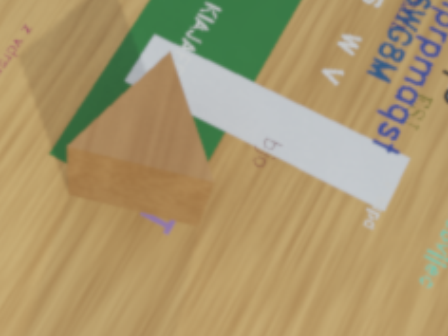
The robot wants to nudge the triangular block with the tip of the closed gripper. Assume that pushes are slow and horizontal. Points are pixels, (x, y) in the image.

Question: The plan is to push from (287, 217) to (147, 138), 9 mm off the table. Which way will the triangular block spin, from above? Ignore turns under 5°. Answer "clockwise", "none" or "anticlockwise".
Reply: anticlockwise
